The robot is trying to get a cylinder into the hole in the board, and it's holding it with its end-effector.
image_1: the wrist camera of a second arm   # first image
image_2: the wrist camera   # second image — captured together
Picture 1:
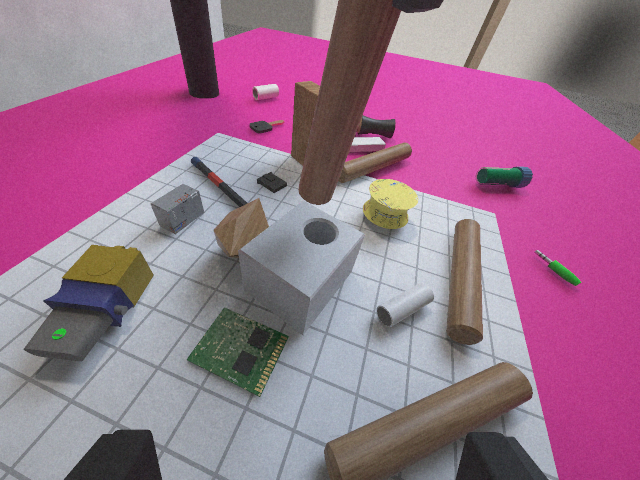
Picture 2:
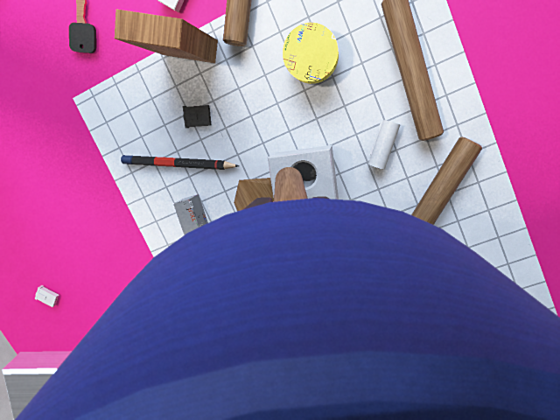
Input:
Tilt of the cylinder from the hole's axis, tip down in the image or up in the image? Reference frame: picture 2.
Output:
Up

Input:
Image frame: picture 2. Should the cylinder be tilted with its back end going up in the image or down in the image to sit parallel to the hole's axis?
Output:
Up

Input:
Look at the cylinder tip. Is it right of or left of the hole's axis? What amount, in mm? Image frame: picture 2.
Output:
Left, 7.8 mm

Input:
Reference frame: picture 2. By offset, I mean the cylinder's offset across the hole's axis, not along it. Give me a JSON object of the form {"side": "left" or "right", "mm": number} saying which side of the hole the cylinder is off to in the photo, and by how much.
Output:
{"side": "left", "mm": 7.8}

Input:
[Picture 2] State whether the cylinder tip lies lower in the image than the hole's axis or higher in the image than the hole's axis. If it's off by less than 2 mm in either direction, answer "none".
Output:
none

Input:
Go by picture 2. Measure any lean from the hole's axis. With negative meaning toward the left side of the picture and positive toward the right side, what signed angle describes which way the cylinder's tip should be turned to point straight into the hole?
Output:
+9°

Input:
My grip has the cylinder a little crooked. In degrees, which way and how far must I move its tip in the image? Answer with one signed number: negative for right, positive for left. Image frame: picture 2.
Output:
-9°

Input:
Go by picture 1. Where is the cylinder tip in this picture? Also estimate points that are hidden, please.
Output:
[314, 193]

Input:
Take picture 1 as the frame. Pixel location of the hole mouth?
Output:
[320, 230]

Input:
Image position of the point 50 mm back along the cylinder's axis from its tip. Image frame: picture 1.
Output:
[340, 105]

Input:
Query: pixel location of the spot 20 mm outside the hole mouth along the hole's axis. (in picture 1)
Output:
[324, 204]

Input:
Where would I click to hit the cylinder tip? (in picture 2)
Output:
[288, 180]

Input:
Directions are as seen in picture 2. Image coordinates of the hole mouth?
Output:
[303, 175]

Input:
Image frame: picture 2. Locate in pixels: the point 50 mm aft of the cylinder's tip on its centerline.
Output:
[290, 196]

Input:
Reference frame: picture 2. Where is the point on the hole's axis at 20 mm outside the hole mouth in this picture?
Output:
[300, 179]

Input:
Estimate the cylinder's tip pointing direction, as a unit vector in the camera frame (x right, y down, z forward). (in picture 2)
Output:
[-0.01, -0.26, 0.97]

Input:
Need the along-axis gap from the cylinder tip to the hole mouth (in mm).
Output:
22.8 mm

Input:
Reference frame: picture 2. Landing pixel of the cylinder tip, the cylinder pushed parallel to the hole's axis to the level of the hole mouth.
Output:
[292, 175]

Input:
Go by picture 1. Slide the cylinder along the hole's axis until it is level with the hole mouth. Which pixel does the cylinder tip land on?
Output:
[310, 223]
